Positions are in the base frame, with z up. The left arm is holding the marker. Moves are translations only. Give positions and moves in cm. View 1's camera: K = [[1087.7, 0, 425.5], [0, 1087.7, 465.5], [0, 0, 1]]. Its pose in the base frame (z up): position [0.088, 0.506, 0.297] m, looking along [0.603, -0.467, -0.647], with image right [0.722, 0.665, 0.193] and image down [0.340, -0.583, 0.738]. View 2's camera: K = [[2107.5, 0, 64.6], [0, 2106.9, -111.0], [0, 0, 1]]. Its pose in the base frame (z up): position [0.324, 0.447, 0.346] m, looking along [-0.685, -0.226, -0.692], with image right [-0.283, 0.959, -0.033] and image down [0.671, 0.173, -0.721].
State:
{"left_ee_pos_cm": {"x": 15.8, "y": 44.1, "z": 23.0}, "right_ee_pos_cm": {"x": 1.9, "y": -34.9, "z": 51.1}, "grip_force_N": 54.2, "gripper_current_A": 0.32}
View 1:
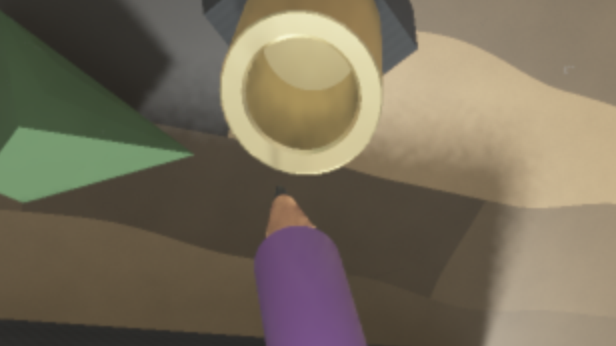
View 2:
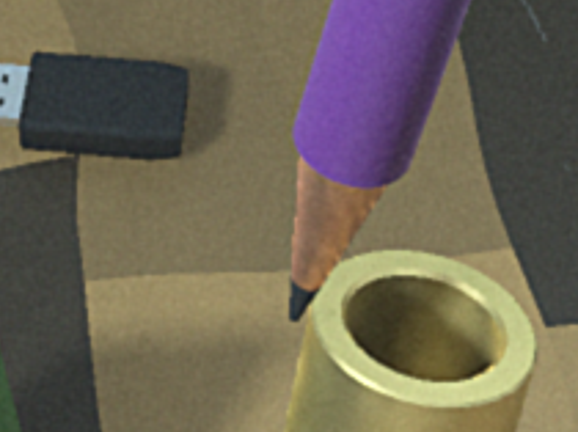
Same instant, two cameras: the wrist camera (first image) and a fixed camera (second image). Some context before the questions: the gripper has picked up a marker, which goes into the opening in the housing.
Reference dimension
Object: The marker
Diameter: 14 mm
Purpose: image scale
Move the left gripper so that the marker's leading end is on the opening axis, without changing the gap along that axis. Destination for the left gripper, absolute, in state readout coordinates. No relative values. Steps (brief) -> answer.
Now at {"x": 15.8, "y": 44.1, "z": 23.0}
Move by {"x": -0.7, "y": 1.6, "z": -0.3}
x: 15.8 - 0.7 = 15.1
y: 44.1 + 1.6 = 45.7
z: 23.0 - 0.3 = 22.7
So: {"x": 15.1, "y": 45.7, "z": 22.7}
